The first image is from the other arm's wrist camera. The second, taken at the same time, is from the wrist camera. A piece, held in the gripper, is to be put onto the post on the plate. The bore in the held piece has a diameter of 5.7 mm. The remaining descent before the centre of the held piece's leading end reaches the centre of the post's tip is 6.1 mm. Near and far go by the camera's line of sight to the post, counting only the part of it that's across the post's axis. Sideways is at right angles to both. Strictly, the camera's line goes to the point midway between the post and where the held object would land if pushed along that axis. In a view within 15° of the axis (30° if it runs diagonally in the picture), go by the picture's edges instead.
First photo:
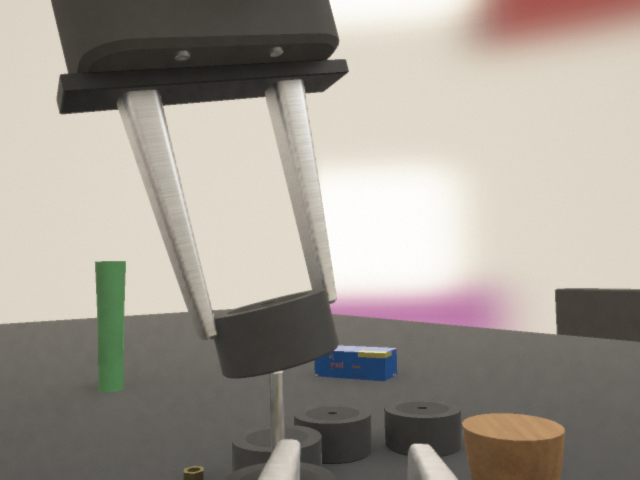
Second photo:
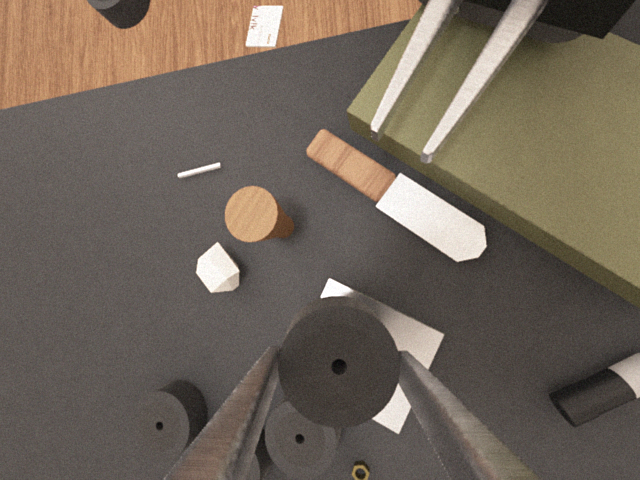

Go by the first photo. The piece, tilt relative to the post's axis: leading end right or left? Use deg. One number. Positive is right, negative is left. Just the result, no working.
12.6
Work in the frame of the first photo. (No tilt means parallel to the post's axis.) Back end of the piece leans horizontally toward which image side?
Left
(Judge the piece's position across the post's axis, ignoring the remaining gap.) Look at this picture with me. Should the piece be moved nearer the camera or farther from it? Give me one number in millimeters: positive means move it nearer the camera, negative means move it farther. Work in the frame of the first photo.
-9.4 mm
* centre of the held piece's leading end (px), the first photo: [281, 359]
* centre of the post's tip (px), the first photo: [276, 372]
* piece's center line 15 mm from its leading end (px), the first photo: [272, 319]
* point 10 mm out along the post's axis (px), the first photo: [276, 345]
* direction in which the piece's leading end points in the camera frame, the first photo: [0.24, 0.97, -0.02]
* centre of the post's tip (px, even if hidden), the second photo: [333, 363]
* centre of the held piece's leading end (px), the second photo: [336, 346]
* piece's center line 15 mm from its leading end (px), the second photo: [338, 359]
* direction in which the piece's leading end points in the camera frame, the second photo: [0.01, 0.00, 1.00]
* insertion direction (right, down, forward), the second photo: [0.21, 0.09, 0.97]
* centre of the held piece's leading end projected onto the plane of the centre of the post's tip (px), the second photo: [338, 342]
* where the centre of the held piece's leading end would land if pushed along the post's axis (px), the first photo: [282, 376]
